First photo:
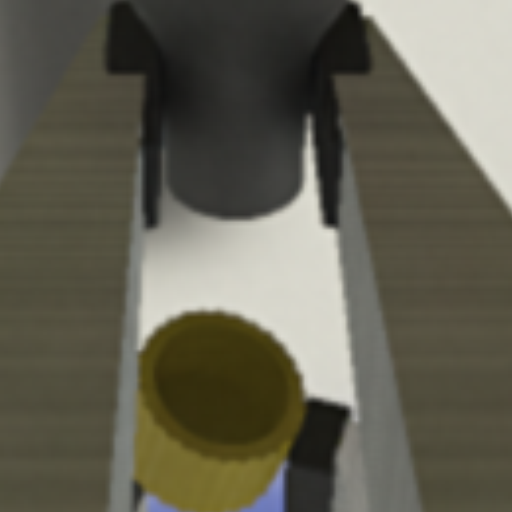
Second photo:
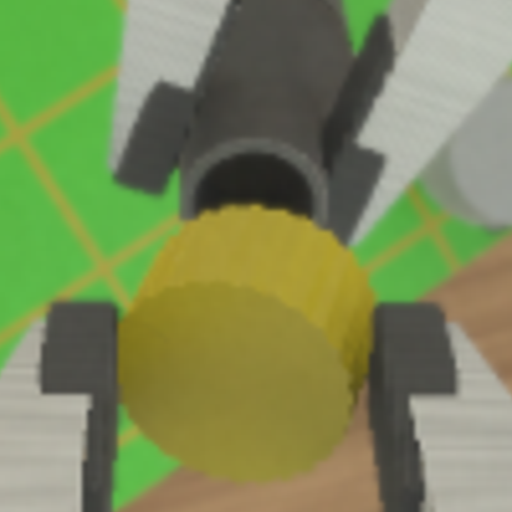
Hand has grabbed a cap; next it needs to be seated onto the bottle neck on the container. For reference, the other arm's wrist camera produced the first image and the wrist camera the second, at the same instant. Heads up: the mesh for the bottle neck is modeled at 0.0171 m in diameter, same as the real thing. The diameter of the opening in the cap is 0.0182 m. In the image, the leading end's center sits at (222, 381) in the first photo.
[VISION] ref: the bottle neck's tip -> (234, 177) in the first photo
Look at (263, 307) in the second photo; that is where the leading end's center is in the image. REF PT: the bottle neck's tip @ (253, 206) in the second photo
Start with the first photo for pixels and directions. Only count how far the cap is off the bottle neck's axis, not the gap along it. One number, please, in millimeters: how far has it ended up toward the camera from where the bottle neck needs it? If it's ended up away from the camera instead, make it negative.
+5 mm

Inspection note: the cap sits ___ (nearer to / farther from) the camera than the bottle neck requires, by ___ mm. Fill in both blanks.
Nearer to, 5 mm

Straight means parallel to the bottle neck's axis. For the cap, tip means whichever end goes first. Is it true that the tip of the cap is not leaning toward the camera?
No

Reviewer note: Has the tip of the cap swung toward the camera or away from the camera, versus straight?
The tip has swung 8° toward the camera.

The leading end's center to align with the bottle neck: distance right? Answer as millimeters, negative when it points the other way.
1

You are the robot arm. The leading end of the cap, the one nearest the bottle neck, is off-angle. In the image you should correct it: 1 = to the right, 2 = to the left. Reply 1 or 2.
2

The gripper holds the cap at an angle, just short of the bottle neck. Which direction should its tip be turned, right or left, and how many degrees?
Left, 14 degrees
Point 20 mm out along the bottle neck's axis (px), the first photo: (232, 301)
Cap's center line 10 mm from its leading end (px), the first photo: (204, 425)
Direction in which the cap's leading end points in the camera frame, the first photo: [0.23, -0.79, -0.57]
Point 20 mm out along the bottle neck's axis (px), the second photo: (257, 298)
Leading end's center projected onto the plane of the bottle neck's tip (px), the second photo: (255, 169)
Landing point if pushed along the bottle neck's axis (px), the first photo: (223, 201)
